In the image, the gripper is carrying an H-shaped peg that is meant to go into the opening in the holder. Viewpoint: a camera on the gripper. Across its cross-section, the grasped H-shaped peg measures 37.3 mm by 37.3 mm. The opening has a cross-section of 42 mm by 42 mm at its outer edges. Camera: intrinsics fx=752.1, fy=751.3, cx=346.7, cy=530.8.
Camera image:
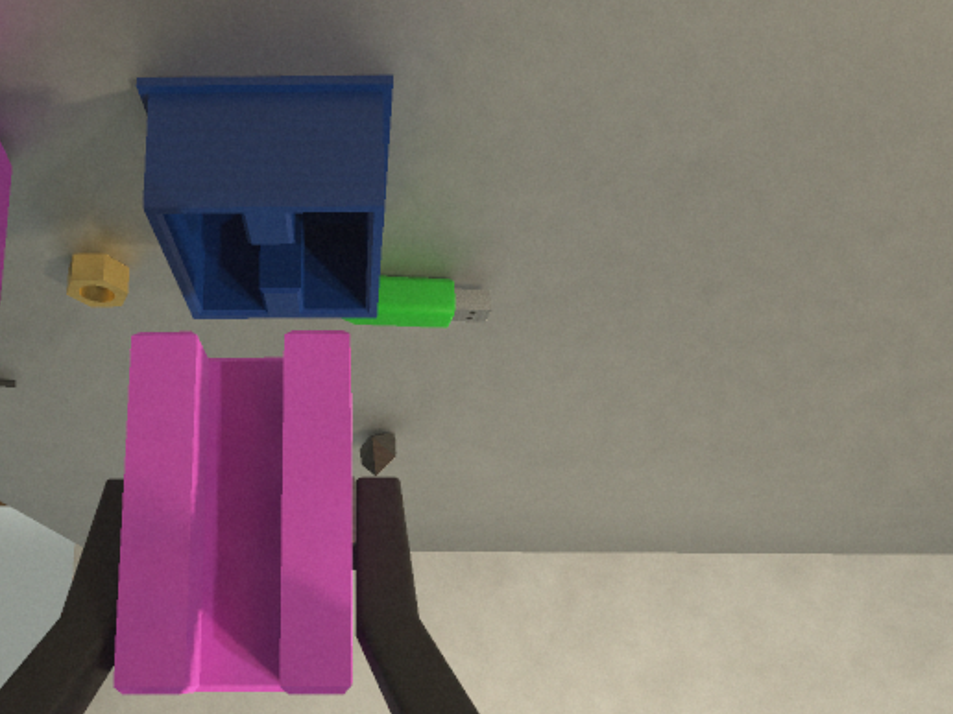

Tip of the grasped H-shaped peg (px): x=255, y=370
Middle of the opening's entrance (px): x=275, y=270
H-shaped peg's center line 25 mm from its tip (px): x=252, y=495
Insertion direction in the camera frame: [0.00, -0.98, 0.18]
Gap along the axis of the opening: 33.1 mm
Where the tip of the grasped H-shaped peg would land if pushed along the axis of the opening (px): x=258, y=216
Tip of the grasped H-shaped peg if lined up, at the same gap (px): x=273, y=407

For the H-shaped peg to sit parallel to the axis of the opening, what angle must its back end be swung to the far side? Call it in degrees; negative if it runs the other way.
-0.3

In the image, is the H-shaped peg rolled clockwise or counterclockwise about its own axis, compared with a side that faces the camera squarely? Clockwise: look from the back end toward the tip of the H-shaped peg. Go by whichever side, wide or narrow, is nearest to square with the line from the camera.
Counterclockwise

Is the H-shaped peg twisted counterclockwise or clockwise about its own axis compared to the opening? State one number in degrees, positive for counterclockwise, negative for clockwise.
0.2

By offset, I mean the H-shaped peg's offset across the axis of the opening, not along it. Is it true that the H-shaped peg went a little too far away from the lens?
No

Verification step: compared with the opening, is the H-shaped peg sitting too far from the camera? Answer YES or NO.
NO
